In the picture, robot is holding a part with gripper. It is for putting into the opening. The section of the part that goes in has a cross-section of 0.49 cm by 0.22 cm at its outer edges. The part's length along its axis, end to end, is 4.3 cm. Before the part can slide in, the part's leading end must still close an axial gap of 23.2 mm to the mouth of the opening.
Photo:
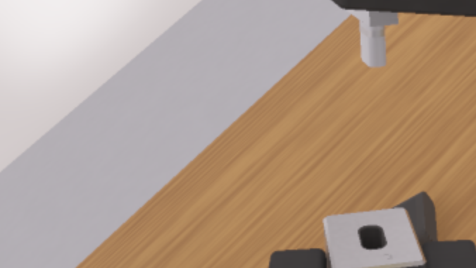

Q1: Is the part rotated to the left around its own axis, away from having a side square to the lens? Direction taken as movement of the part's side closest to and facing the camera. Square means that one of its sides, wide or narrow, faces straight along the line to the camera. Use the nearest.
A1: No
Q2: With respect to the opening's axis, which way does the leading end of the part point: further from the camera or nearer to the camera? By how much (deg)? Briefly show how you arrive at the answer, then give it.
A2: If it were straight, the part would be seen about 70° from end-on
It's seen about 76° from end-on
Its tail end leans 76 - 70 = 6° further from the camera, so its leading end points nearer to the camera
Answer: 6° nearer
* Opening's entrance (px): [372, 237]
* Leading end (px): [373, 62]
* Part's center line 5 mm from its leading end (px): [371, 21]
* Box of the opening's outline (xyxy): [359, 225, 385, 248]
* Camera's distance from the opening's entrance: 11.3 cm
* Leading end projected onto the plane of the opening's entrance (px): [380, 233]
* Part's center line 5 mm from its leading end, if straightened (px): [372, 22]
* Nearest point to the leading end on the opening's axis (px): [365, 65]
